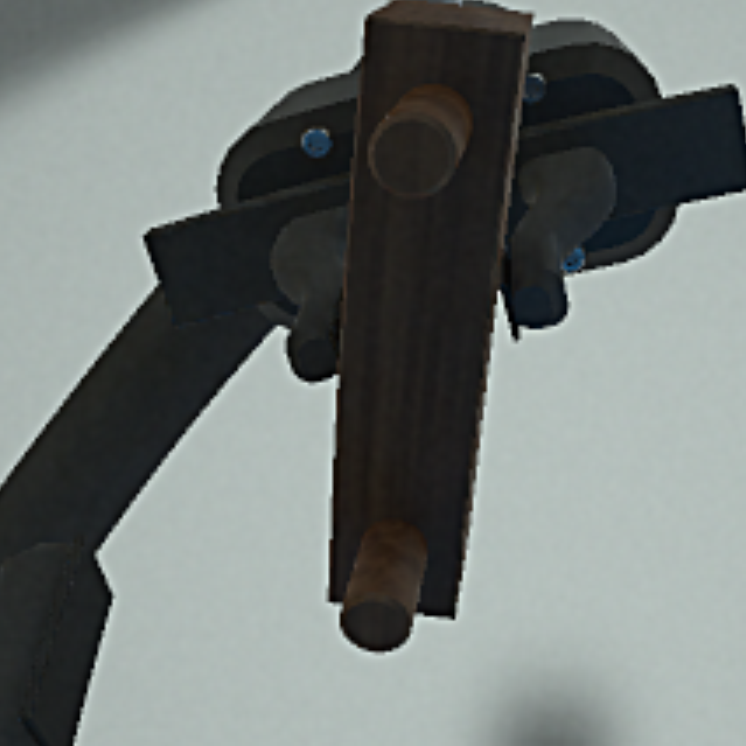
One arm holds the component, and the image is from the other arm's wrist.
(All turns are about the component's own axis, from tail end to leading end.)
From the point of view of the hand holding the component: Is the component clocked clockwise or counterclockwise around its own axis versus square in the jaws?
counterclockwise

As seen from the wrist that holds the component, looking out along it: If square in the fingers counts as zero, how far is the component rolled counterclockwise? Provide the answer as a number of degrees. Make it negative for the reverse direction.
+20

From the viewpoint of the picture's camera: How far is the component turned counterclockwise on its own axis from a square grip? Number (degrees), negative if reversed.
-20
